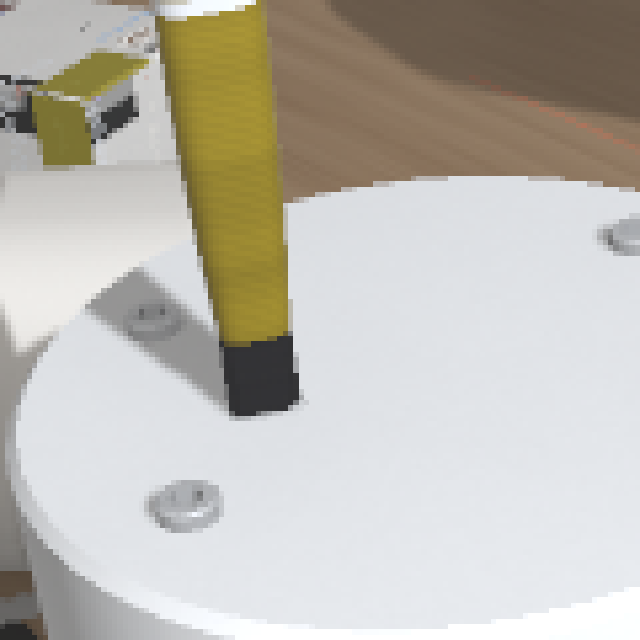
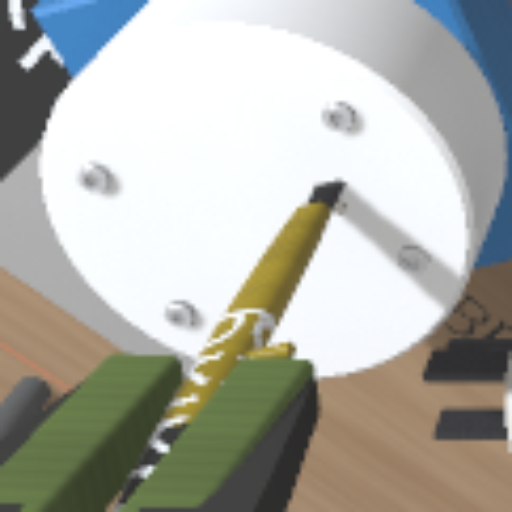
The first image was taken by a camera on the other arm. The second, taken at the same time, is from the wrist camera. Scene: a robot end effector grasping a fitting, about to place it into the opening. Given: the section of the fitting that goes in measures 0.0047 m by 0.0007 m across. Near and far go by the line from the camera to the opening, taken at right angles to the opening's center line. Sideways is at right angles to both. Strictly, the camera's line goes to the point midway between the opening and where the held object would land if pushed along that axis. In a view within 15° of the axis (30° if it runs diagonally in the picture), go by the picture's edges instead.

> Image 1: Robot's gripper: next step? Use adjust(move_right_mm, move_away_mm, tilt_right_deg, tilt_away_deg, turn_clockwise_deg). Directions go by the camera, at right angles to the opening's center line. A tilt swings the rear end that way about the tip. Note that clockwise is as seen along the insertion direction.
adjust(0.0, 0.0, 0, 0, 0)
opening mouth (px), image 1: (267, 412)
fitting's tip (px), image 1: (266, 410)
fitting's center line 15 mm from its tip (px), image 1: (236, 204)
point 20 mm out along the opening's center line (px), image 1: (226, 133)
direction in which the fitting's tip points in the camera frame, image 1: [0.06, 0.83, 0.55]
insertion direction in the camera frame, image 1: [0.06, 0.83, 0.55]
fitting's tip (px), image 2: (328, 186)
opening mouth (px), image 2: (329, 186)
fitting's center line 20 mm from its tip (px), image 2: (274, 279)
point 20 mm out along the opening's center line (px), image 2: (274, 279)
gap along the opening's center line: 0 mm
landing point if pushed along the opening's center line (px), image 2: (329, 186)
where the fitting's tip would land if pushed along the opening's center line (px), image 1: (266, 412)
